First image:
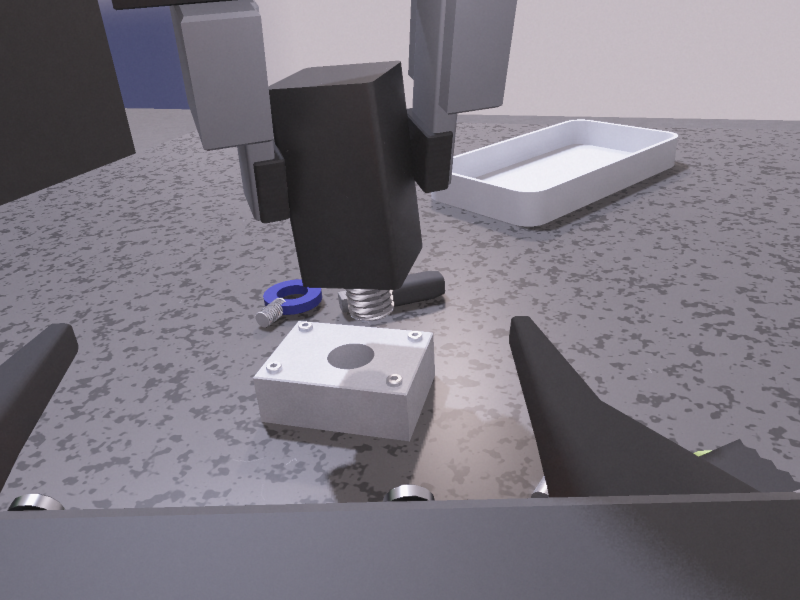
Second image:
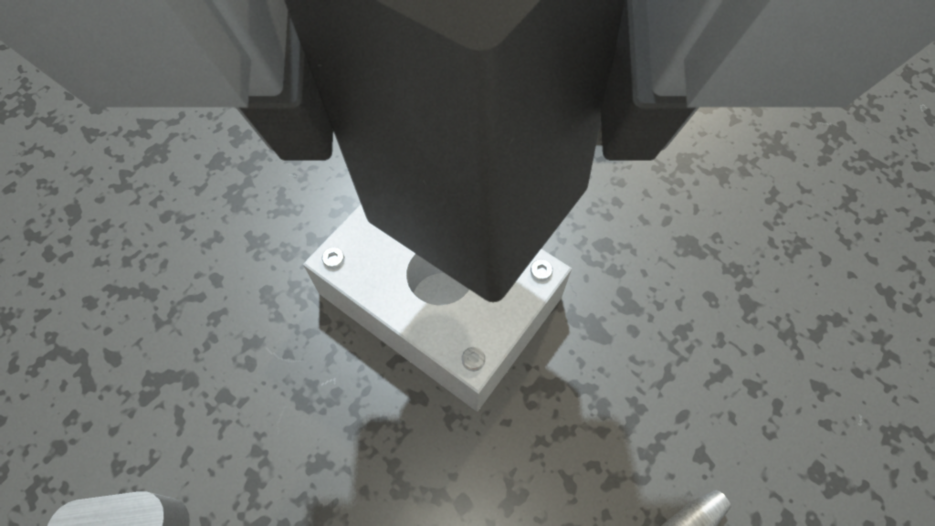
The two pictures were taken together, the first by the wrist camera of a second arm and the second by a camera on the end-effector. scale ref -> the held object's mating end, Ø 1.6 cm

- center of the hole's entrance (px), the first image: (350, 355)
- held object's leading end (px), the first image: (371, 310)
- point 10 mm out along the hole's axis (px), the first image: (347, 331)
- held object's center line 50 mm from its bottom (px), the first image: (350, 171)
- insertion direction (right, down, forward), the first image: [0.06, 0.89, 0.45]
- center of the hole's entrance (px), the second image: (440, 273)
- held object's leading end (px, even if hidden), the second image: (480, 240)
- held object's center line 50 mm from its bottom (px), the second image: (468, 87)
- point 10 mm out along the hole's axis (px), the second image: (438, 255)
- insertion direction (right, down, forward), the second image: [0.00, 0.44, 0.90]
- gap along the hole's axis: 15.2 mm
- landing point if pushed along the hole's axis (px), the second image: (479, 269)
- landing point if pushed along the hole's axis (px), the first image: (375, 347)
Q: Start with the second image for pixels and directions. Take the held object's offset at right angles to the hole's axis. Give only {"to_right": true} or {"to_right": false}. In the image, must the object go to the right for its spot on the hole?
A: {"to_right": false}
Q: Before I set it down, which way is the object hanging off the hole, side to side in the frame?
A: Right
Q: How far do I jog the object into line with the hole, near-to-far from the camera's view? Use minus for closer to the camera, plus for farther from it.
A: -0.8 mm
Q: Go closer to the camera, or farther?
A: Closer.
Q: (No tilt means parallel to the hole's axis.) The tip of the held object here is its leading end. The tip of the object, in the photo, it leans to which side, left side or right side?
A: right
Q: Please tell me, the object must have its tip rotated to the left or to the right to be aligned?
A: To the left.
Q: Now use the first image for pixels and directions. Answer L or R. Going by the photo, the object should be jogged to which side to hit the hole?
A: L
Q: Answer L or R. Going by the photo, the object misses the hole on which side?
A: R
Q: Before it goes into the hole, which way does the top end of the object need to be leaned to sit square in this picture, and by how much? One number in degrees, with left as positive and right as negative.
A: -3°
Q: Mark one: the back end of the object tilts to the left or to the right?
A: left
